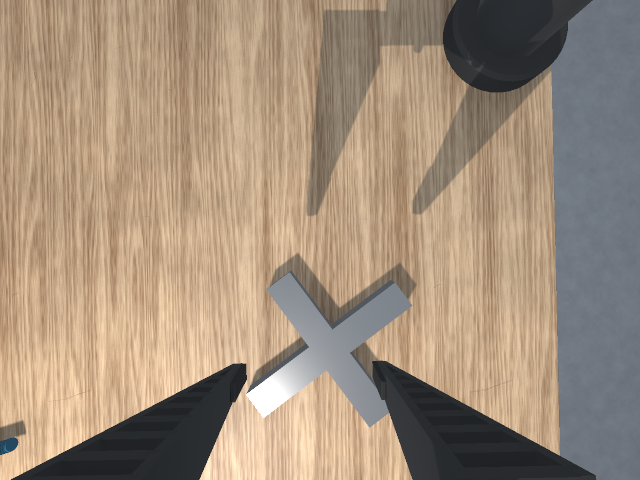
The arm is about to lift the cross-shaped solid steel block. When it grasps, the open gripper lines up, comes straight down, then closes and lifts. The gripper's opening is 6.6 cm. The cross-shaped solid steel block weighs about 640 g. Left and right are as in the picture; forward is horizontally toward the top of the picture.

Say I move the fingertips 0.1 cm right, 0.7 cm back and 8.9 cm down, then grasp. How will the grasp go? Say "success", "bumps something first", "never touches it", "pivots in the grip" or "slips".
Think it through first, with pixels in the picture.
Open fingertips: (274, 331) and (353, 330)
Their height above the table: -0.3 cm
Way in: a finger hits the cross-shaped solid steel block at (358, 331).
Answer: bumps something first

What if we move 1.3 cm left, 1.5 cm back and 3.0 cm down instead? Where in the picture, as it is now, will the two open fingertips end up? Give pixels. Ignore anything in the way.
(238, 374) and (342, 372)

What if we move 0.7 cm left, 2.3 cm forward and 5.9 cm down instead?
(256, 303) and (347, 302)
